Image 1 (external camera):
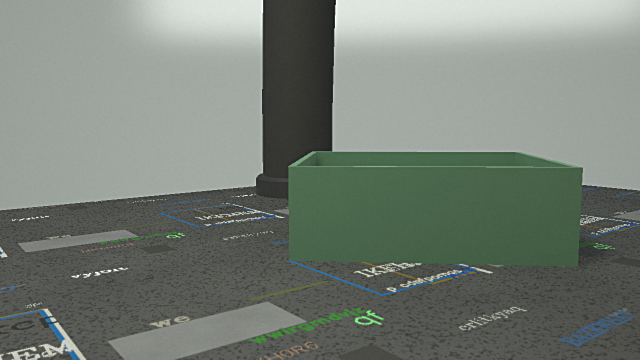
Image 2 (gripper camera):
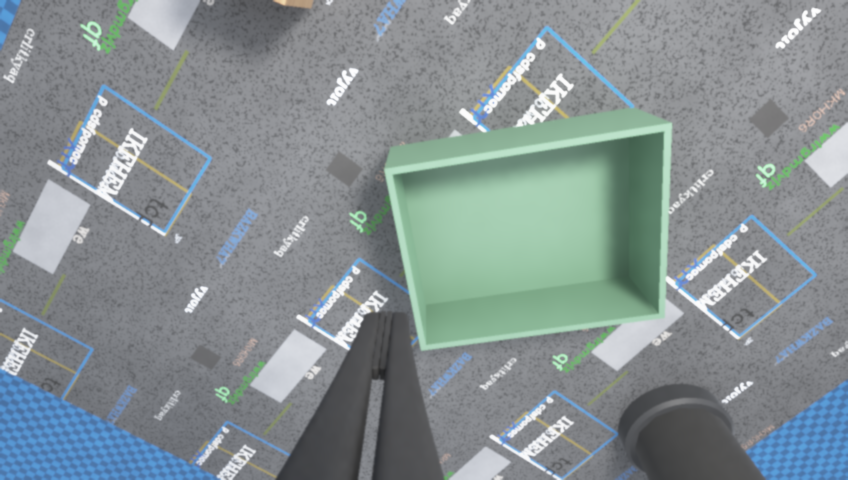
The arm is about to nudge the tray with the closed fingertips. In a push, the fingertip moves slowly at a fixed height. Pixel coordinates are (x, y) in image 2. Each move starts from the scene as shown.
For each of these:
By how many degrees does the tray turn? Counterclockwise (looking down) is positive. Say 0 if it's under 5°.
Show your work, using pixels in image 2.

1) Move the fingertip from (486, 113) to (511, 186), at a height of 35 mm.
Center of mass: (523, 226)
The line of the push goes through the center of mass.
That leaves almost no lever to turn it.
Answer: 0

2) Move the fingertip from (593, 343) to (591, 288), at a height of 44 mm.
Center of mass: (523, 226)
Looking along the push, its line passes 37 mm right of the center of mass.
Pushing on the right turns it counterclockwise.
Answer: 8

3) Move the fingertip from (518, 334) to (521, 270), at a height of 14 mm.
Center of mass: (523, 226)
Looking along the push, its line passes 1 mm right of the center of mass.
That leaves almost no lever to turn it.
Answer: 0

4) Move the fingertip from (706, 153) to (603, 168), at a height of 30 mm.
Center of mass: (523, 226)
Looking along the push, its line passes 36 mm right of the center of mass.
Pushing on the right turns it counterclockwise.
Answer: 9

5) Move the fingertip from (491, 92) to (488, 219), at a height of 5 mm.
Center of mass: (523, 226)
Looking along the push, its line passes 22 mm right of the center of mass.
Pushing on the right turns it counterclockwise.
Answer: 14
